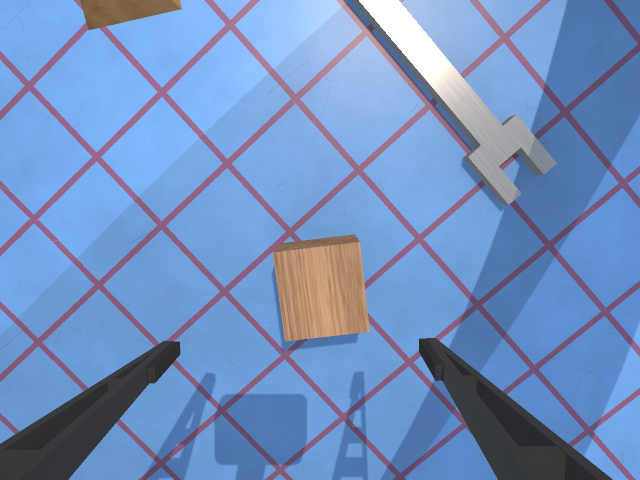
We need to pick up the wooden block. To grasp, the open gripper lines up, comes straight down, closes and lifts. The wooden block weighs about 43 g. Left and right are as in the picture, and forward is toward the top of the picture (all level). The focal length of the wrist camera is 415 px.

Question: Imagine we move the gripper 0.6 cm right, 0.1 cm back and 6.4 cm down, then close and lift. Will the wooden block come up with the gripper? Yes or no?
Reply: No

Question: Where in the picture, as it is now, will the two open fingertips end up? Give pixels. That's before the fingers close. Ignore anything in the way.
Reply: [238, 299] and [400, 297]

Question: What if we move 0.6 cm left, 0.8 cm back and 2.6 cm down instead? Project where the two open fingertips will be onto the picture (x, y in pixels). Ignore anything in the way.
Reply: [190, 342] and [388, 340]

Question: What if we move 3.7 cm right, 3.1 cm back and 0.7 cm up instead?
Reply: [293, 450] and [539, 449]
